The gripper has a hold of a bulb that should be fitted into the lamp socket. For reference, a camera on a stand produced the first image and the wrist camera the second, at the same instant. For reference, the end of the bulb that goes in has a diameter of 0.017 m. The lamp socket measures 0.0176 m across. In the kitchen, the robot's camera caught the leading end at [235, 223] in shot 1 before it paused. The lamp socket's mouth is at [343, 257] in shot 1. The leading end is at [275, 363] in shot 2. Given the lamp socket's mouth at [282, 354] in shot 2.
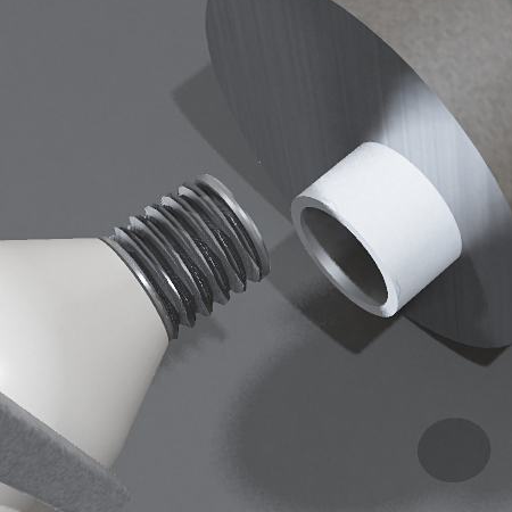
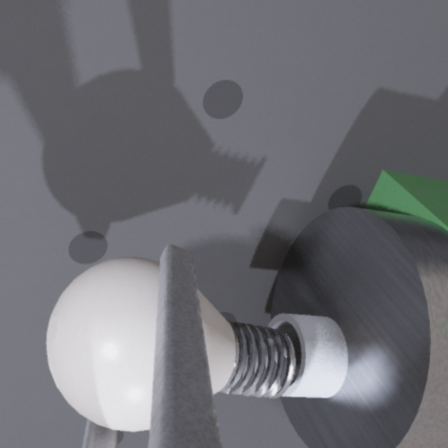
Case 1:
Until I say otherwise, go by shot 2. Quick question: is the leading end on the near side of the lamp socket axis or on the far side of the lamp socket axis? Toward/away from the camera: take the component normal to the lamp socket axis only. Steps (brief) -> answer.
Shot 2: leading end at [275, 363], lamp socket at [282, 354]
Shot 1: leading end at [235, 223], lamp socket at [343, 257]
Let g be the gap along the axis, d the offset away from shot 2's camera, and s the offset downward in shot 2
s ≈ 2.5 mm
In shot 2 it looks 1.7 mm out along the axis: 0.84 g + 0.54 d = 1.7
In shot 1 it looks -12.8 mm across the axis (down is positive): 0.94 d + 0.33 s = -12.8
Solving: g = 11.3 mm, d = -14.5 mm
So: Near side

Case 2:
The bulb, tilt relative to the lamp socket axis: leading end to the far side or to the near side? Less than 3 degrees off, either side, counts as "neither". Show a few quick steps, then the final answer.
If it were straight, the bulb would be seen about 58° from end-on
It's seen about 54° from end-on
Its back end leans 58 - 54 = 4° to the near side, so its leading end points to the far side
So: Far side
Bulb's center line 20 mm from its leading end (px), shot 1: [111, 305]
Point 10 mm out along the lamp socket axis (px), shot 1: [291, 300]
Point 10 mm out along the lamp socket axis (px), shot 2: [249, 352]
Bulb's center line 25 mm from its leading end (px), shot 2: [185, 349]
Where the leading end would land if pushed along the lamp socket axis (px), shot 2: [314, 365]
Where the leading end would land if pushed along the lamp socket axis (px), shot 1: [296, 173]
